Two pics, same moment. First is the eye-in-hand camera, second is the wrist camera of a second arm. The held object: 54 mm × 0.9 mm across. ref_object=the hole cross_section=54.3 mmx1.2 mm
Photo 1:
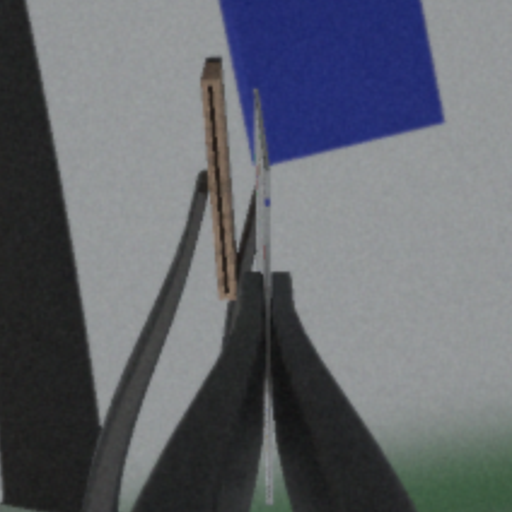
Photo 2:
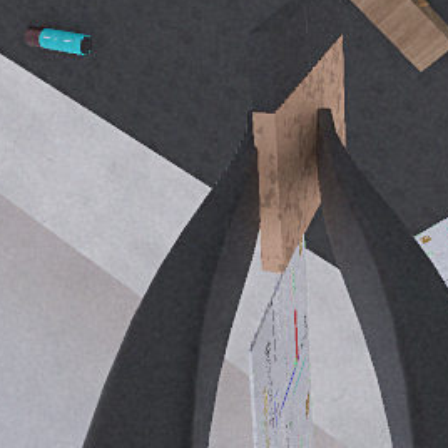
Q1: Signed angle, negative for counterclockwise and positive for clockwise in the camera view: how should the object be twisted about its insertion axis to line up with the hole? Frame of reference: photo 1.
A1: -3°
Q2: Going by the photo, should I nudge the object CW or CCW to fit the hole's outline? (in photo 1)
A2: Nudge it 3° CCW.
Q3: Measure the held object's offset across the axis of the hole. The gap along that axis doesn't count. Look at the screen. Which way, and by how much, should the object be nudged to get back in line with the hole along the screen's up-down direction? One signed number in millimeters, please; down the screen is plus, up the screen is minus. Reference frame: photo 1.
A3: +2.6 mm
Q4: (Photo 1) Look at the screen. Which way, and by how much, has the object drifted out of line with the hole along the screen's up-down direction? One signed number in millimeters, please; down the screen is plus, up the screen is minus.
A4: -2.6 mm
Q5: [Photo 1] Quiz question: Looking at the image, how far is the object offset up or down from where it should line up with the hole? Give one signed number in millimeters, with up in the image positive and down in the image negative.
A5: +2.6 mm
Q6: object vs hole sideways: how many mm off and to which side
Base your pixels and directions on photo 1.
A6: 9.3 mm, right
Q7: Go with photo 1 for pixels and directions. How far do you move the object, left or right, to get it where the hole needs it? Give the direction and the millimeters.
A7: 9.3 mm left
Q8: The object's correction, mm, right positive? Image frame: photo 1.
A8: -9.3 mm
